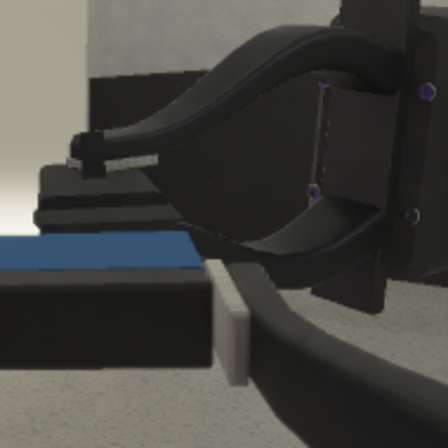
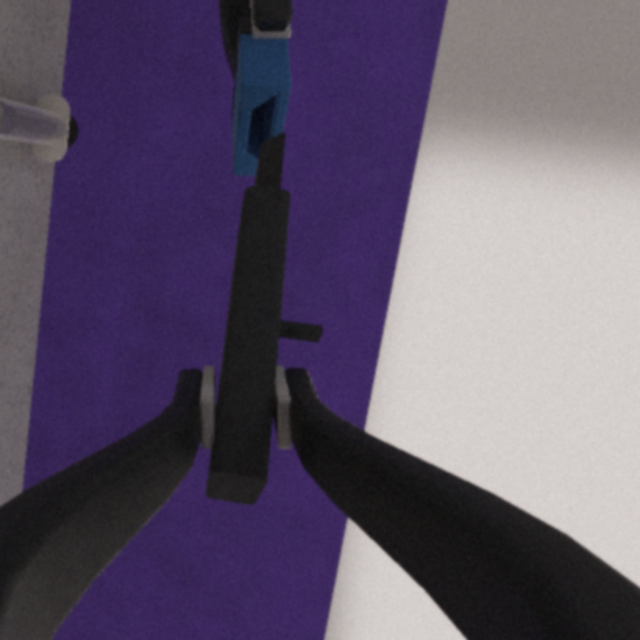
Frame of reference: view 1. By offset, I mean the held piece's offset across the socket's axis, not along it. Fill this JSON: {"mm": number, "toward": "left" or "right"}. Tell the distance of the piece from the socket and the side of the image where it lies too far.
{"mm": 6.4, "toward": "right"}
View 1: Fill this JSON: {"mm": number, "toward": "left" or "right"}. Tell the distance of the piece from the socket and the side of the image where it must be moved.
{"mm": 6.4, "toward": "left"}
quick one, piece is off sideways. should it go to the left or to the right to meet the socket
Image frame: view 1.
to the left
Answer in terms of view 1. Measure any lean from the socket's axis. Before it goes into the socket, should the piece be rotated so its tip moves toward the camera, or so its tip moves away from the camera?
It should be rotated so its tip moves away from the camera.
